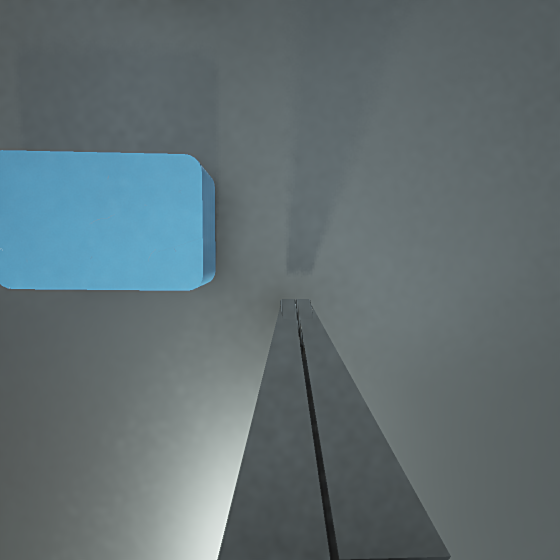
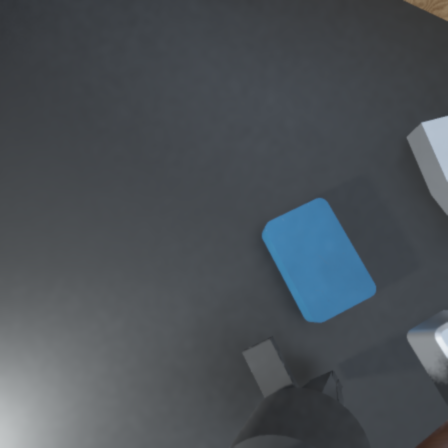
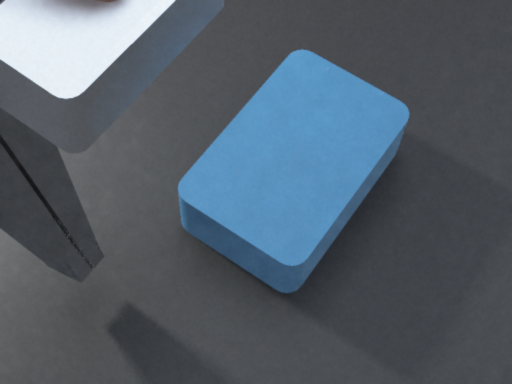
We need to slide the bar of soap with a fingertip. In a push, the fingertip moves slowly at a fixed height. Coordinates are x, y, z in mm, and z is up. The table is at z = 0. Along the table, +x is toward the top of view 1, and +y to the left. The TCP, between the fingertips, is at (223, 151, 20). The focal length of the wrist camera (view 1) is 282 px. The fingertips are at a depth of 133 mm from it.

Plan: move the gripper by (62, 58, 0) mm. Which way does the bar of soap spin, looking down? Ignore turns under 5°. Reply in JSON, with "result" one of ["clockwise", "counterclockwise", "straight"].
{"result": "counterclockwise"}

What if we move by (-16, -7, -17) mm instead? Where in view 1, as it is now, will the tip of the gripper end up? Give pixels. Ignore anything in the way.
(304, 338)

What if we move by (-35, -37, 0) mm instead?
(370, 386)
